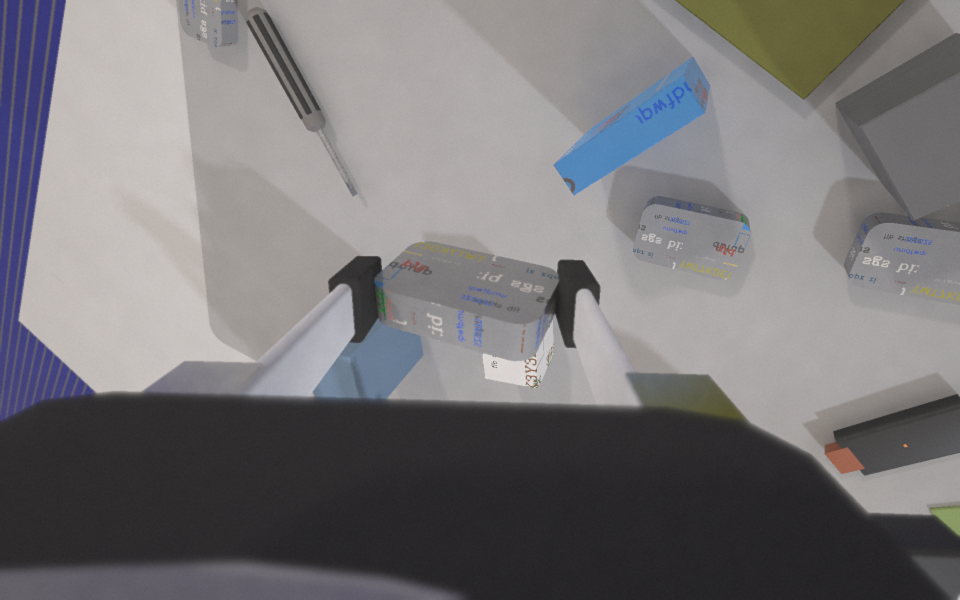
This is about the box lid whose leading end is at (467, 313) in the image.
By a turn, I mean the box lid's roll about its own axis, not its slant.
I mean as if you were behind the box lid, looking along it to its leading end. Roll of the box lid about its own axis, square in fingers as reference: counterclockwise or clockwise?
Clockwise
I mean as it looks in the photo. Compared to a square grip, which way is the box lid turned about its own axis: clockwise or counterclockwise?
Clockwise
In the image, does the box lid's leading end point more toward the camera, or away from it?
Away
